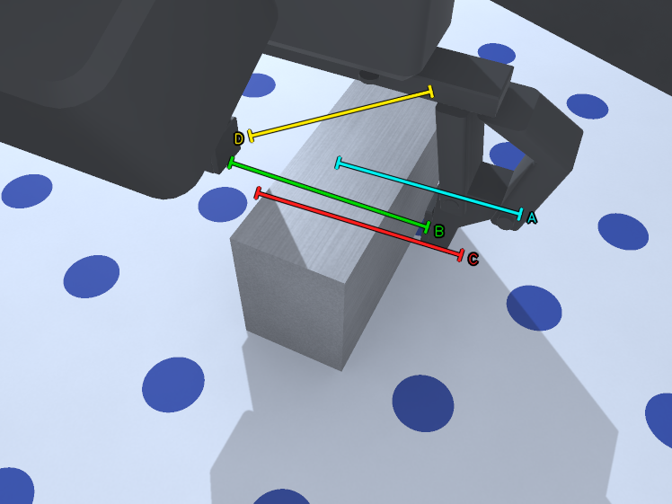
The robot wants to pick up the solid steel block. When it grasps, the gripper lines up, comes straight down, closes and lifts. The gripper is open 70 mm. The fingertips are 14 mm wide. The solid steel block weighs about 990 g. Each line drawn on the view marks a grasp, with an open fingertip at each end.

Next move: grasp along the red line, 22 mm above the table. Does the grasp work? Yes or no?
Yes
